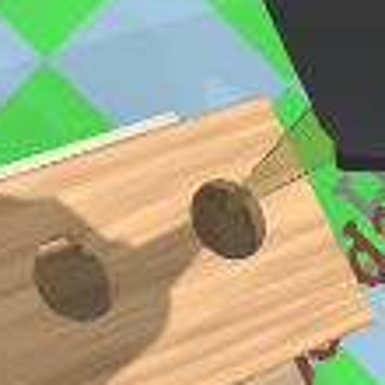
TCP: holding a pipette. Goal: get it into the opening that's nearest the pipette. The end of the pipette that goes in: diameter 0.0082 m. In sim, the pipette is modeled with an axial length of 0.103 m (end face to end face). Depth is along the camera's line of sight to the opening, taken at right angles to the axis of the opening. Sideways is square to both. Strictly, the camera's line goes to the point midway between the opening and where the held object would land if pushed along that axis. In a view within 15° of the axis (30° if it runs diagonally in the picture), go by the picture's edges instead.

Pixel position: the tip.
(231, 205)
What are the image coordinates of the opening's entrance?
(228, 219)
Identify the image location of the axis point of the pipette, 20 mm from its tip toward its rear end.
(311, 143)
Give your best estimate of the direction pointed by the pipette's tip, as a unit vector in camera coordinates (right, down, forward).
[-0.50, 0.36, 0.79]
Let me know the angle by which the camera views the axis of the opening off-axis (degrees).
37 deg
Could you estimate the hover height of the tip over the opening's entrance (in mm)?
0.2 mm
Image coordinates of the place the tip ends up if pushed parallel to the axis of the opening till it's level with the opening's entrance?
(230, 206)
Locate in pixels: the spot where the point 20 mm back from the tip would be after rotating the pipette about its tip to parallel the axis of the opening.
(316, 145)
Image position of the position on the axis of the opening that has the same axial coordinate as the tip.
(229, 218)
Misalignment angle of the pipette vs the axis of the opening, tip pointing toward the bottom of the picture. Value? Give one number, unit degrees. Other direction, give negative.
2
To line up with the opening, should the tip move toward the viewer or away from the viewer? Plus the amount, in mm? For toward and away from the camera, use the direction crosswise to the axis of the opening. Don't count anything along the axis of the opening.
Toward, 1.4 mm
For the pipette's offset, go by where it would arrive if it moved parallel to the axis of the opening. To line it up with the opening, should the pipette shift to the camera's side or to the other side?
the camera's side
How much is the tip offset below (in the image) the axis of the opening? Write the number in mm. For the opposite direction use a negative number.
-1.2
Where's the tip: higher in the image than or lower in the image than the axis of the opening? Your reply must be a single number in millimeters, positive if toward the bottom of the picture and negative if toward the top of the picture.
-1.2
